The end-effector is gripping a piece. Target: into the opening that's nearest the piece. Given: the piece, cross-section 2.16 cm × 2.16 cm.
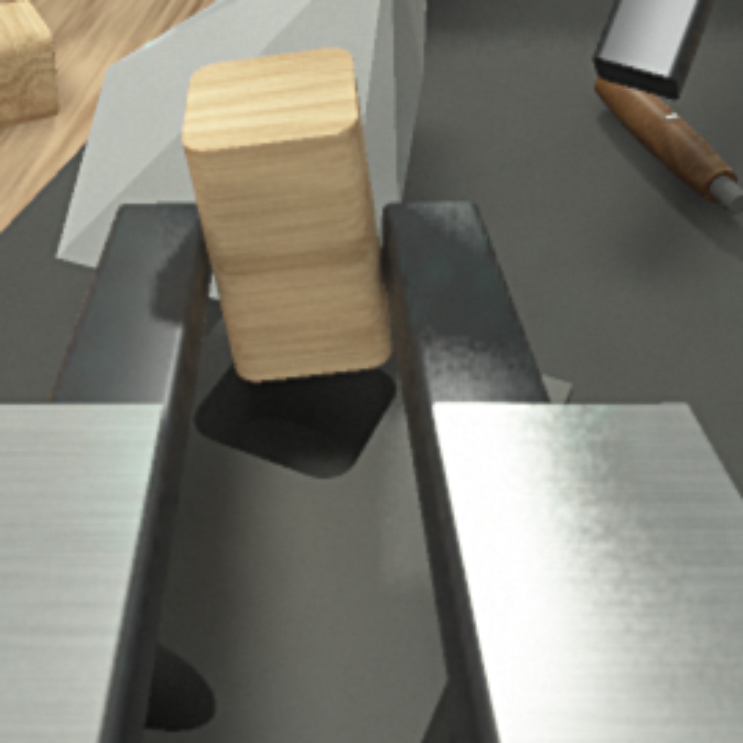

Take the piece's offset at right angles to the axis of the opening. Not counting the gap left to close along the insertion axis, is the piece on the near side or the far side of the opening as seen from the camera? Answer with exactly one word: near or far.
far

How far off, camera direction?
4.8 mm too far from the camera.

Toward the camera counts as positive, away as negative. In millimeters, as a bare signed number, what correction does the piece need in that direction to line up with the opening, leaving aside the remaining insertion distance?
4.8

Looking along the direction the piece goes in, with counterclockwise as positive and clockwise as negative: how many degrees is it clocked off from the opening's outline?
25°

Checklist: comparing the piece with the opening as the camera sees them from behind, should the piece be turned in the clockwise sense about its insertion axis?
Yes

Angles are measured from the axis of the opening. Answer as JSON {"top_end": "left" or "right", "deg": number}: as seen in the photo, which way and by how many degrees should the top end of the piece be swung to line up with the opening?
{"top_end": "right", "deg": 10}

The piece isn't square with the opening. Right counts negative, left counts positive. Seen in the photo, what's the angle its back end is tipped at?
10°

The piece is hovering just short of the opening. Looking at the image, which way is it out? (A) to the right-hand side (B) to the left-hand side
A
